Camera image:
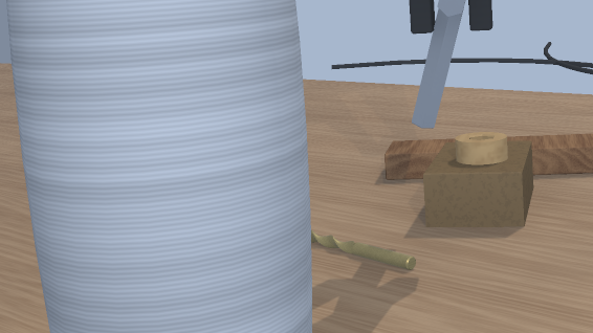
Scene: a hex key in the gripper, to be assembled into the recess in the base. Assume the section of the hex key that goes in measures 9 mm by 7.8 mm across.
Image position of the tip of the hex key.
(423, 123)
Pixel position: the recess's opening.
(480, 137)
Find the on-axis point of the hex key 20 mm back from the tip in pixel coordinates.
(436, 69)
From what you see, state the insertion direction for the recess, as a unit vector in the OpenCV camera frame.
[0.06, 0.99, 0.13]
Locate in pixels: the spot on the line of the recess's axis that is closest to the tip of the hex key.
(479, 110)
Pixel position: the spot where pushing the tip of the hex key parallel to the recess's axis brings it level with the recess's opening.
(424, 152)
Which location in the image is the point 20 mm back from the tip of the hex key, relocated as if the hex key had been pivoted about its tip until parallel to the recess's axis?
(419, 64)
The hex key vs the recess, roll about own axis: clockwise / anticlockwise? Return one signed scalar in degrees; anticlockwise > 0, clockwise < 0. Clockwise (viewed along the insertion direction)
4
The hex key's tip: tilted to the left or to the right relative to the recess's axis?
Left
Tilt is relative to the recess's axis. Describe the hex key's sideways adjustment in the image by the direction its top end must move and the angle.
Left, 16°
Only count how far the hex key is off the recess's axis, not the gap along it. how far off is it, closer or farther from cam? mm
closer, 20.8 mm
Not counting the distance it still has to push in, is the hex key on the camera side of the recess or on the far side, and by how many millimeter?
On the camera side, 20.8 mm.
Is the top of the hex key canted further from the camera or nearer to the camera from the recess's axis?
Nearer
